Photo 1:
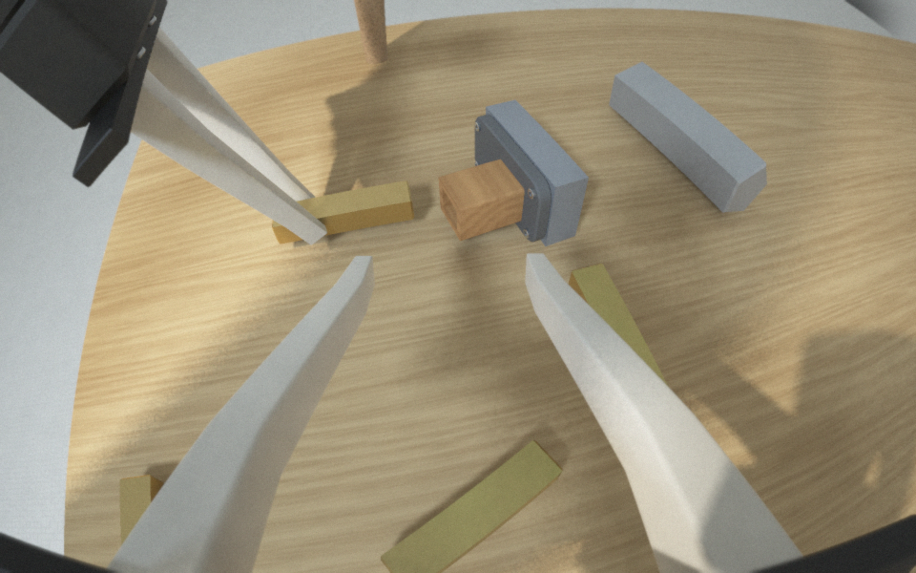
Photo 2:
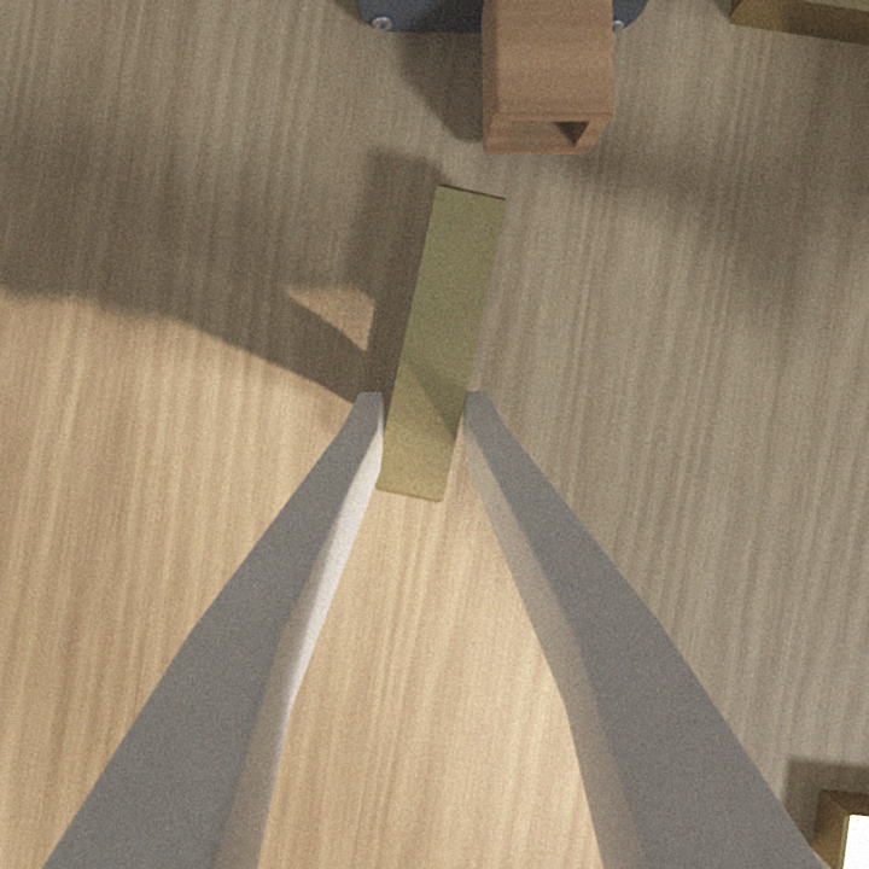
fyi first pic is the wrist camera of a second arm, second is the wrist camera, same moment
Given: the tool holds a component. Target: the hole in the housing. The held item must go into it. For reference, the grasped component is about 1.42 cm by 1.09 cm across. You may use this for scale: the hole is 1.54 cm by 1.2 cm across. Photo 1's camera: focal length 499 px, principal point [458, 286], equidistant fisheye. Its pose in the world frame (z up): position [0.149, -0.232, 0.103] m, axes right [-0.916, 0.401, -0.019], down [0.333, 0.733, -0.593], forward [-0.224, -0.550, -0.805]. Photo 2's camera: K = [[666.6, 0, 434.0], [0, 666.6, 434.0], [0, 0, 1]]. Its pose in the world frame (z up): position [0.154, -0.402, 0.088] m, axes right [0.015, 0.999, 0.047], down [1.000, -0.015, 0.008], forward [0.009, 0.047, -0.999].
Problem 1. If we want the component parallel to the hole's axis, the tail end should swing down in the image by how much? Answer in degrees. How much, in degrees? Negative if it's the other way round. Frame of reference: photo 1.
8
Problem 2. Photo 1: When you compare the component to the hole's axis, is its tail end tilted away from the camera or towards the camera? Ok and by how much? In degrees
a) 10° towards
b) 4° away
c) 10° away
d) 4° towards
c
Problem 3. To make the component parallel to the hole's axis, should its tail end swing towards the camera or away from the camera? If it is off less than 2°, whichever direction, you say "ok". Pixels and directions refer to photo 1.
towards
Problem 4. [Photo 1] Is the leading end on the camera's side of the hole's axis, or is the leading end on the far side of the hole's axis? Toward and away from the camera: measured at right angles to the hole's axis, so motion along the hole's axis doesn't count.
far side
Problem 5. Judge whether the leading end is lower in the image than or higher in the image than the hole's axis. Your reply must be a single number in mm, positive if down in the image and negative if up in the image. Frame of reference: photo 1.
-8.9
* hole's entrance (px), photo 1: [449, 209]
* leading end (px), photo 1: [411, 199]
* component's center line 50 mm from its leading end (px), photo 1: [301, 219]
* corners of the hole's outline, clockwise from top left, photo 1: [442, 187], [456, 210], [457, 230], [443, 207]
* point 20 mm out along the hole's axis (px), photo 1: [405, 223]
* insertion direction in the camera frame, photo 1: [0.92, -0.33, 0.22]
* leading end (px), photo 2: [471, 198]
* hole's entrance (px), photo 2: [544, 134]
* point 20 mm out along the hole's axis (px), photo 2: [545, 233]
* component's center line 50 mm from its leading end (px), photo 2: [420, 435]
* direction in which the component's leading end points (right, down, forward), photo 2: [0.21, -0.98, -0.02]
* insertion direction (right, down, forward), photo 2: [-0.01, -1.00, -0.01]
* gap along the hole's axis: 12.0 mm
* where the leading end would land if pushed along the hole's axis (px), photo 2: [470, 139]
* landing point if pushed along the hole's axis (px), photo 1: [436, 191]
